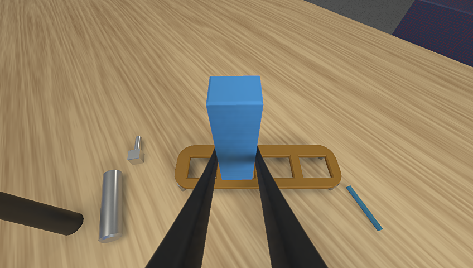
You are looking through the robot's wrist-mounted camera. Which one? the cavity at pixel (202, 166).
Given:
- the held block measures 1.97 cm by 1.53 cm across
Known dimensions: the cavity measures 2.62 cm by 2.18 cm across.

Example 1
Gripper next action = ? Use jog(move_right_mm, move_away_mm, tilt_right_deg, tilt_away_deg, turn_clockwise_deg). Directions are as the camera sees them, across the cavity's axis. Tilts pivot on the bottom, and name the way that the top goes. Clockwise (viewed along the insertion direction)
jog(-26.1, 28.7, 1, 1, 0)
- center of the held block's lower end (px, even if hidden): (237,169)
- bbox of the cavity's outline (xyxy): [186, 156, 217, 177]
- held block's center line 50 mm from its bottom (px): (235,123)
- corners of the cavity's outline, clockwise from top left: (190,156), (217,156), (215,177), (186,177)
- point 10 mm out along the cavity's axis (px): (200,161)
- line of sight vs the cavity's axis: 28°
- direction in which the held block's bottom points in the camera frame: [0.01, 0.58, 0.82]
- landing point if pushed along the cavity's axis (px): (236,189)
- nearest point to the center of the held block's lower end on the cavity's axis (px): (194,142)
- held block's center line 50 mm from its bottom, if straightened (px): (237,122)
